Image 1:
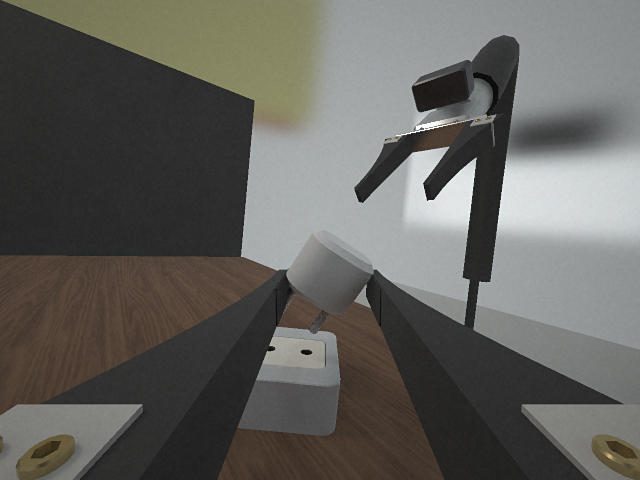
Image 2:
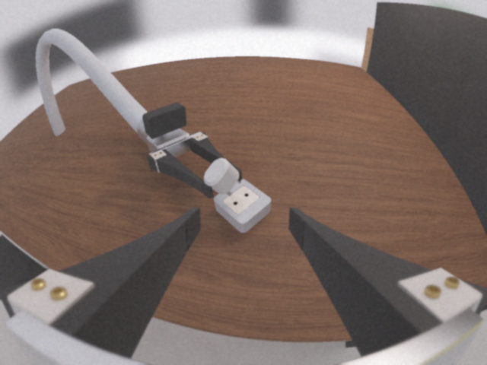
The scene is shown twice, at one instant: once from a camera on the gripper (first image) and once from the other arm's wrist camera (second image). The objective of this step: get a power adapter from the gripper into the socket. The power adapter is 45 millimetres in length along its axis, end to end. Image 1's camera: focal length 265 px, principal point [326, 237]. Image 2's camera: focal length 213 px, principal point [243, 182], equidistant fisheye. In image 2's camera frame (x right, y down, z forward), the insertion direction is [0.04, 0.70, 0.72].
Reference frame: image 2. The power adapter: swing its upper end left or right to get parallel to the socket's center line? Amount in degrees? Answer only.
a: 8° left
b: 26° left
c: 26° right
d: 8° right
c
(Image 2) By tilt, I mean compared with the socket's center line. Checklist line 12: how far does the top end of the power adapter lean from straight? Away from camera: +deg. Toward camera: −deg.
-12°
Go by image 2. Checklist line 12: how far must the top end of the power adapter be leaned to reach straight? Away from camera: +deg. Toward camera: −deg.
12°
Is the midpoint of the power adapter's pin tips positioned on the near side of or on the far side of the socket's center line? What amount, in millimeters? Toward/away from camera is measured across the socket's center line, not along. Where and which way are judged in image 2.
far side, 3 mm
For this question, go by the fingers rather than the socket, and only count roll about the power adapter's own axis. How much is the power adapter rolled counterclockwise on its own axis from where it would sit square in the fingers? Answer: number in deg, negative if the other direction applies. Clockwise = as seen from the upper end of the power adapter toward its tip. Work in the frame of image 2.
-2
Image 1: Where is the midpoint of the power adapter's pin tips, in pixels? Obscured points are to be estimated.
[295, 321]
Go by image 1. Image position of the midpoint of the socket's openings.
[288, 350]
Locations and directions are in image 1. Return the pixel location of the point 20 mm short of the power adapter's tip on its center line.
[317, 289]
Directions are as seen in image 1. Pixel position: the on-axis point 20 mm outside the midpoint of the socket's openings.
[291, 311]
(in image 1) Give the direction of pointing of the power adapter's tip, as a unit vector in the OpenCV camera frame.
[-0.54, 0.82, 0.17]
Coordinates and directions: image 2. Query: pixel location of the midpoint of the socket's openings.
[241, 199]
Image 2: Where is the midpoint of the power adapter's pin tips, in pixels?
[235, 188]
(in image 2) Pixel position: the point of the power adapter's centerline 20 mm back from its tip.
[226, 180]
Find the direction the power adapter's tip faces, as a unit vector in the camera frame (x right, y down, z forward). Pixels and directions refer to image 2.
[0.46, 0.45, 0.77]
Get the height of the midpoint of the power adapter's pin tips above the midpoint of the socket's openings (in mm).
18 mm
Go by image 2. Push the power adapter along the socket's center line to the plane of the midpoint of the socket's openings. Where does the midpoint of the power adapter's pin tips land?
[236, 197]
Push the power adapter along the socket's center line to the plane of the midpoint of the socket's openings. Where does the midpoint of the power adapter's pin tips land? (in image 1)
[292, 356]
